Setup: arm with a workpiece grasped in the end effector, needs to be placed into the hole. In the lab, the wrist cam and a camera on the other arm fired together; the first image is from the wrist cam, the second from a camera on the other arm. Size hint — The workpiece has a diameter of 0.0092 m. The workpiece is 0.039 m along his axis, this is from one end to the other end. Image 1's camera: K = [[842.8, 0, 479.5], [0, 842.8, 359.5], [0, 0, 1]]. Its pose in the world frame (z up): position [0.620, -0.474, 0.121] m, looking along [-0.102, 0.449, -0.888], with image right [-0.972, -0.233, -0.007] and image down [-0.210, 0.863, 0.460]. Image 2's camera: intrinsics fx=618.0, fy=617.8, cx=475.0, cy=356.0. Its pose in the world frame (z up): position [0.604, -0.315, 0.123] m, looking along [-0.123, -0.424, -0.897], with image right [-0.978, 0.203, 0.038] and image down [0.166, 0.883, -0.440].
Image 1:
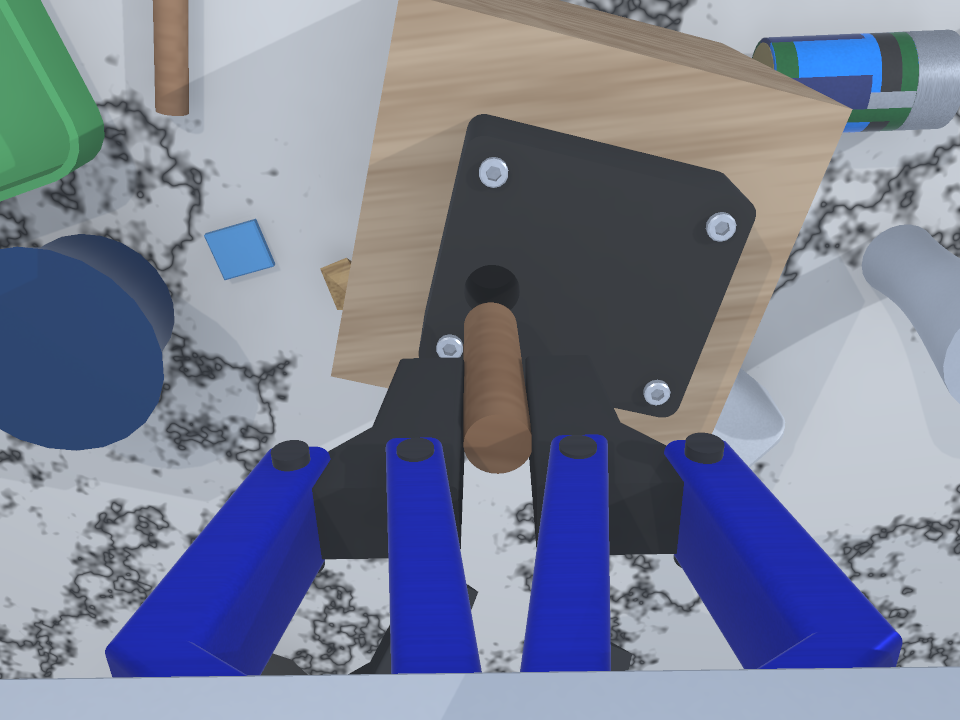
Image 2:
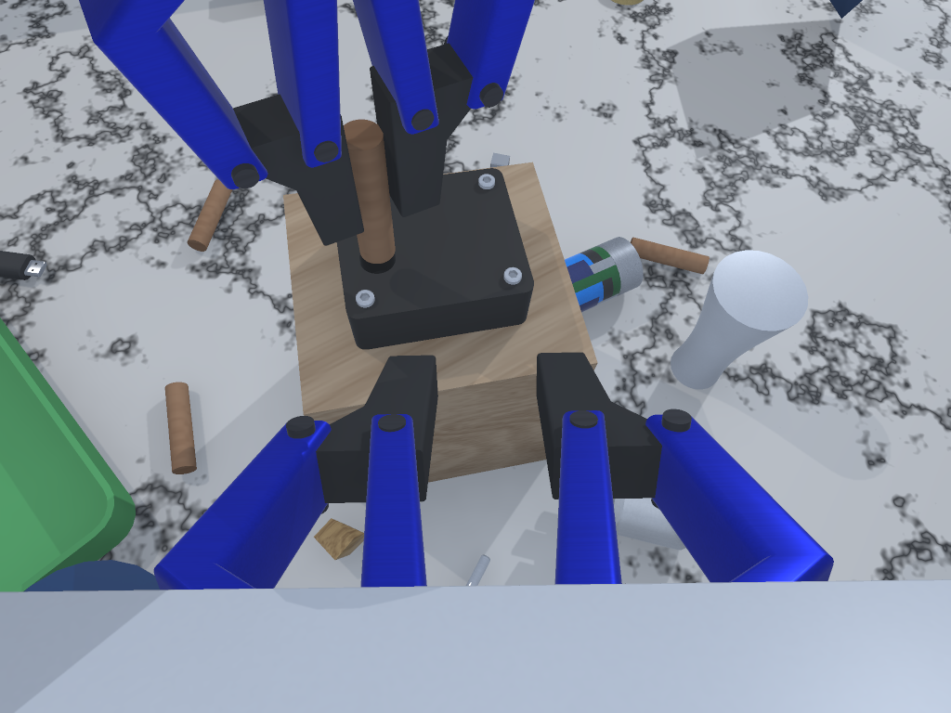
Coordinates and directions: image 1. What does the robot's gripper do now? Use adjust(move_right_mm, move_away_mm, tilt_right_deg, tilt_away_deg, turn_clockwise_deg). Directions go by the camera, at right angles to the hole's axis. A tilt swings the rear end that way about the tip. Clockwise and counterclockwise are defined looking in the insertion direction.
adjust(0.4, -3.2, -1, 1, 0)
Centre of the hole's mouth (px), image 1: [491, 291]
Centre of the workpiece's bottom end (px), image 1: [490, 327]
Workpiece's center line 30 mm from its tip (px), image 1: [496, 412]
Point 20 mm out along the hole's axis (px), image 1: [492, 339]
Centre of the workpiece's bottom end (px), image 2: [377, 249]
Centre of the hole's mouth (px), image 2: [377, 258]
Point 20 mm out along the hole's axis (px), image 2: [369, 211]
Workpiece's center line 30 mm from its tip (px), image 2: [365, 165]
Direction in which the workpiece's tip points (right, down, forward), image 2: [-0.05, 0.47, 0.88]
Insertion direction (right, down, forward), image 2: [-0.04, 0.44, 0.90]
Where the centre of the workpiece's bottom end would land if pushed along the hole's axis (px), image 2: [380, 267]
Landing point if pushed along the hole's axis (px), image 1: [490, 307]
